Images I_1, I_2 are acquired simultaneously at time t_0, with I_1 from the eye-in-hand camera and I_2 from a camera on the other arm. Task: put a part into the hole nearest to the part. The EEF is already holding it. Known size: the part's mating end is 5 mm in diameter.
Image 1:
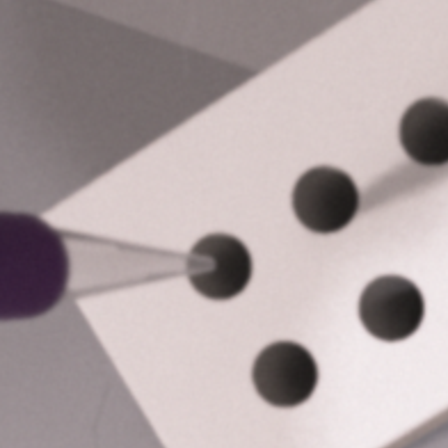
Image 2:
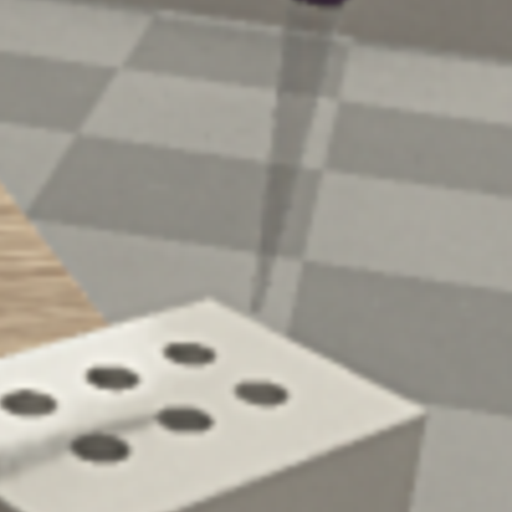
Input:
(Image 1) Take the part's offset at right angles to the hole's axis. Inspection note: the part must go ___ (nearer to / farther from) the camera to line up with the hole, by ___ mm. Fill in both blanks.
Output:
Farther from, 1.6 mm
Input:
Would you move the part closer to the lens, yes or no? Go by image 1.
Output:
No
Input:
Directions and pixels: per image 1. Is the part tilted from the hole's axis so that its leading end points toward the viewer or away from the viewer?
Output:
toward
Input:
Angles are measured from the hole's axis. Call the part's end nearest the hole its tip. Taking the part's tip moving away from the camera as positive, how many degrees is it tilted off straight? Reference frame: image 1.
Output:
-4.0°
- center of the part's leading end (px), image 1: (209, 264)
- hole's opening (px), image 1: (219, 266)
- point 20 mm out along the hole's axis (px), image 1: (143, 251)
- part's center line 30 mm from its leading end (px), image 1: (30, 265)
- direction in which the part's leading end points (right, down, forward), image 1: [0.16, -0.11, 0.98]
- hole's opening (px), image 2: (261, 393)
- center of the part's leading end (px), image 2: (255, 311)
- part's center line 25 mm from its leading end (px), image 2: (304, 58)
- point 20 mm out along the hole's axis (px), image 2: (286, 204)
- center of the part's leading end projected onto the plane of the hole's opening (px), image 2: (245, 392)
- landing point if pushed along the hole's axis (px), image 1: (238, 269)
